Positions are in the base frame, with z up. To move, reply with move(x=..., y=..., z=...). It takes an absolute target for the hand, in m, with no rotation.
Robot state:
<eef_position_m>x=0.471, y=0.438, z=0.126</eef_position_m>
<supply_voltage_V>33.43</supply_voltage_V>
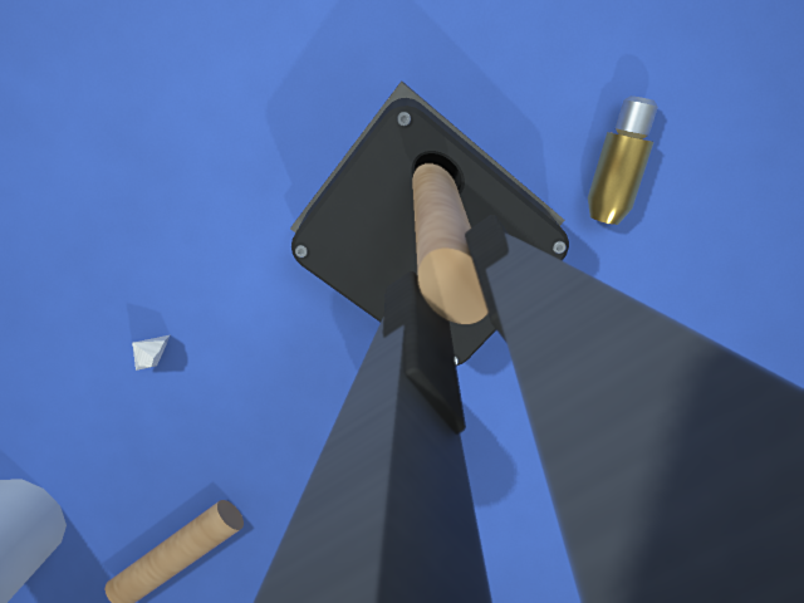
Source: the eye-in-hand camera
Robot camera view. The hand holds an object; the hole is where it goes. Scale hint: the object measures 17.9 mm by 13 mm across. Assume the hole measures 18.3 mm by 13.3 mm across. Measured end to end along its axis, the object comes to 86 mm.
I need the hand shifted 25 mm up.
move(x=0.471, y=0.438, z=0.151)
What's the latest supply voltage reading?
33.43 V
